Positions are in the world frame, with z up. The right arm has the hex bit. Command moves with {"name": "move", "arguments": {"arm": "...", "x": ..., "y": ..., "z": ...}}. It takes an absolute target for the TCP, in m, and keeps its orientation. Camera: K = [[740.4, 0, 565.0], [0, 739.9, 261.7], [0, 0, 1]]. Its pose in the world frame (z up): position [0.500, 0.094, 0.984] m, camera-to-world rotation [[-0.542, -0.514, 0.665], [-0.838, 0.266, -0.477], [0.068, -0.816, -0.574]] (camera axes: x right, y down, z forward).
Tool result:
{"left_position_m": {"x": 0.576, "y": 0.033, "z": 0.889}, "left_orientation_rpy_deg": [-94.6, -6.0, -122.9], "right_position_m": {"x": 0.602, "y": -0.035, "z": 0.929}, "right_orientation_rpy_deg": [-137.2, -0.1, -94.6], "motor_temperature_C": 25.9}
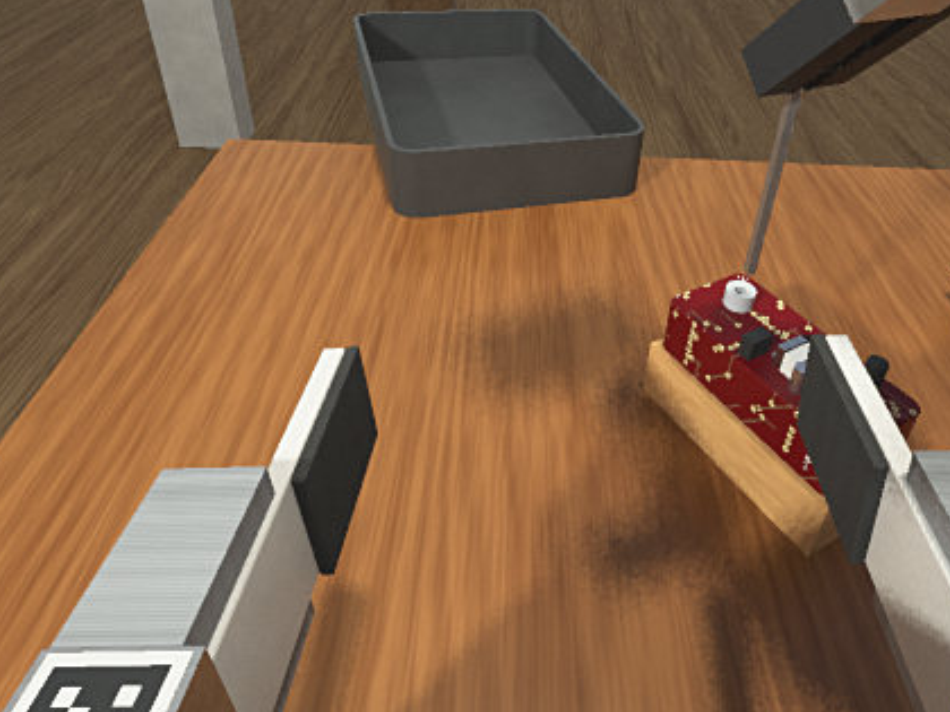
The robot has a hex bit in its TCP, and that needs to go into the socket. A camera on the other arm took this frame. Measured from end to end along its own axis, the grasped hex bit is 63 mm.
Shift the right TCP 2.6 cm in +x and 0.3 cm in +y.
{"name": "move", "arguments": {"arm": "right", "x": 0.628, "y": -0.032, "z": 0.929}}
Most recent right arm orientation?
[-137.2, -0.1, -94.6]
